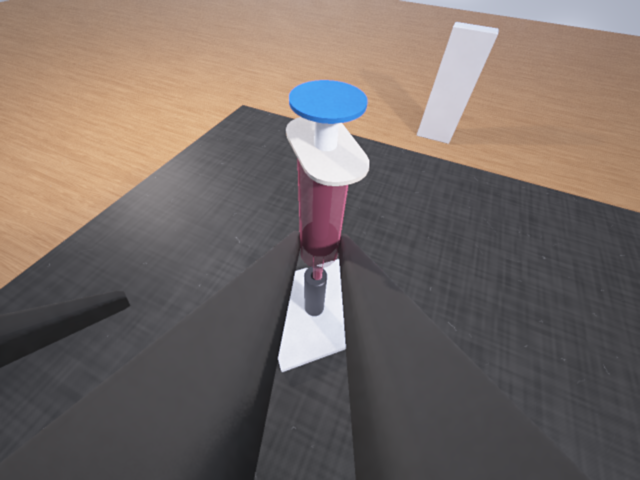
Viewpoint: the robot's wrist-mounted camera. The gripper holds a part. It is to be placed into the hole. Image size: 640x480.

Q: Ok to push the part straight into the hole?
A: No. Shift the part 1.1 mm left and 7.8 mm farther from the camera. Then push it straight in.
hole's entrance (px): [315, 275]
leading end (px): [317, 276]
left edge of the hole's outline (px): [310, 275]
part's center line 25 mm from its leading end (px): [319, 251]
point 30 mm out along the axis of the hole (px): [316, 246]
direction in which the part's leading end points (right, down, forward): [-0.04, 0.61, 0.79]
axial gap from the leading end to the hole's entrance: 11.9 mm
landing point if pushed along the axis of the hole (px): [316, 286]
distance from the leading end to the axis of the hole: 7.9 mm
